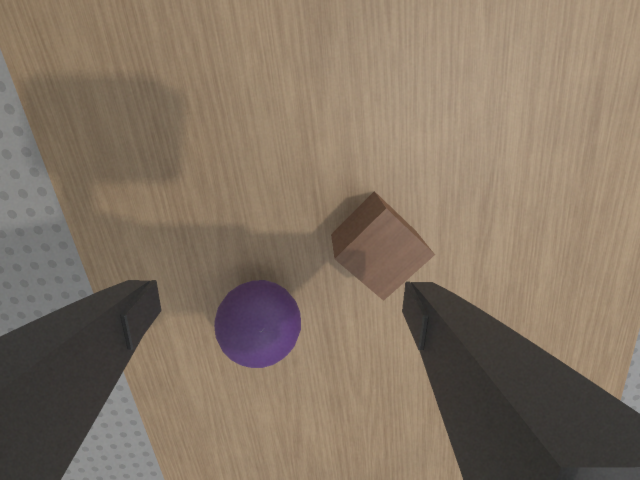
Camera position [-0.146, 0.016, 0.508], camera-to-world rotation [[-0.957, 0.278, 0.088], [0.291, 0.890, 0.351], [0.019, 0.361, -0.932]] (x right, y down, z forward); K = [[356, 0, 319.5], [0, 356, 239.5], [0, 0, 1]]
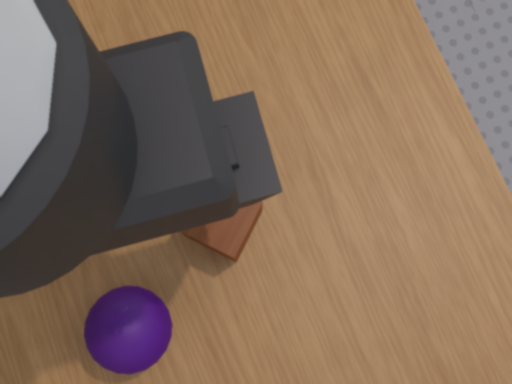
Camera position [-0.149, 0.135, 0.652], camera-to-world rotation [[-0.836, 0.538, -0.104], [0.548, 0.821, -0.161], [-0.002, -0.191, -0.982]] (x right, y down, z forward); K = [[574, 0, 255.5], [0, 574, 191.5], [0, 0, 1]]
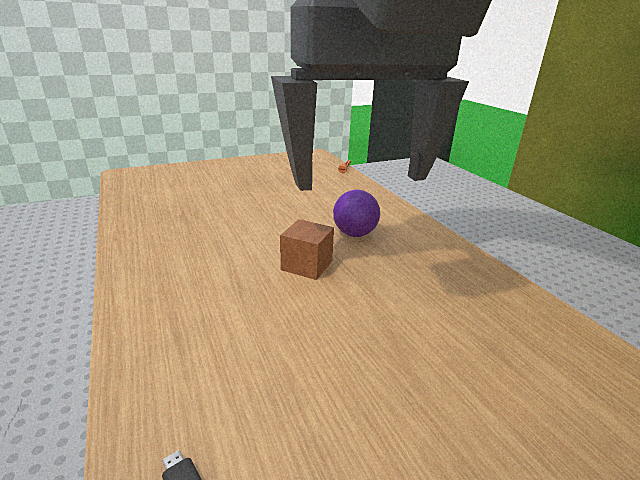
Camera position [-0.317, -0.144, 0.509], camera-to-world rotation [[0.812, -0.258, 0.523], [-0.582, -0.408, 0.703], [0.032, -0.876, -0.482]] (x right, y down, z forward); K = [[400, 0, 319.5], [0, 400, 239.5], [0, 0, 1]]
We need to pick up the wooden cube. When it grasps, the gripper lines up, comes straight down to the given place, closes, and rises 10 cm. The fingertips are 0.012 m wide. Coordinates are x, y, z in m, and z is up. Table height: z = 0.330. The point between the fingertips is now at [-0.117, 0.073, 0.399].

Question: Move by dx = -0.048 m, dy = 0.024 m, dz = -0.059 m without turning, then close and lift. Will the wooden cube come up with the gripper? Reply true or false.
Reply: true

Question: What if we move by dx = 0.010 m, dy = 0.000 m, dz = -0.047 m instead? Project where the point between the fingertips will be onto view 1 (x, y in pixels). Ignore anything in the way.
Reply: [270, 250]

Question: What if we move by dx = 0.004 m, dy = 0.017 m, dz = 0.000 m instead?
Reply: [288, 336]
